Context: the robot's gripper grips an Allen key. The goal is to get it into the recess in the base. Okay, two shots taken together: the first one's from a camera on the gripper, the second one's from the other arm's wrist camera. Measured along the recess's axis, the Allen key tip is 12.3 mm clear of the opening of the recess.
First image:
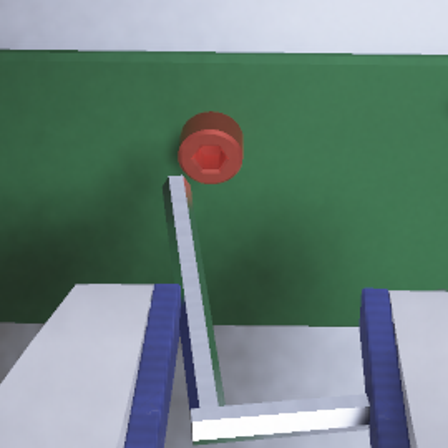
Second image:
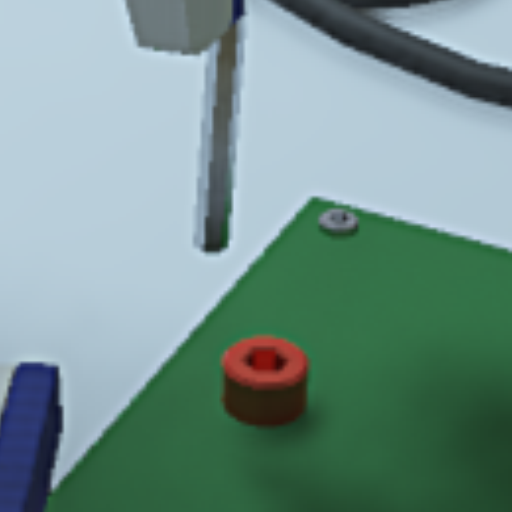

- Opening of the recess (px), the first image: (210, 159)
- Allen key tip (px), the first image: (175, 185)
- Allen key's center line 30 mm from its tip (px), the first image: (201, 365)
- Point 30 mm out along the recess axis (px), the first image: (198, 320)
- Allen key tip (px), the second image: (210, 247)
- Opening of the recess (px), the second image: (266, 359)
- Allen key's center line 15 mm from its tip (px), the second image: (223, 81)
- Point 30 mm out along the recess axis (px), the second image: (282, 57)
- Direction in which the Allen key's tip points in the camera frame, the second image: [-0.09, 0.90, 0.43]
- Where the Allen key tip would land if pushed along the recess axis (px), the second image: (207, 364)
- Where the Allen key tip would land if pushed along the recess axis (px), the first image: (182, 127)
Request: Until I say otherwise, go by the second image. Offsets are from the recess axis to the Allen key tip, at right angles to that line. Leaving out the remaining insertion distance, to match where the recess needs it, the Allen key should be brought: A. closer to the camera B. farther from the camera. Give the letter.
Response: B
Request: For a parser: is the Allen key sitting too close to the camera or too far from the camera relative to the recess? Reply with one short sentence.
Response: It is too close to the camera.
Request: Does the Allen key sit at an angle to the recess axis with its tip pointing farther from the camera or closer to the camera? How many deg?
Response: Closer, 7.8°
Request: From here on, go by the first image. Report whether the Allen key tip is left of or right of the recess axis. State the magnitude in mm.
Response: Left, 4 mm
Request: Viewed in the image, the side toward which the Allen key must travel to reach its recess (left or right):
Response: Right
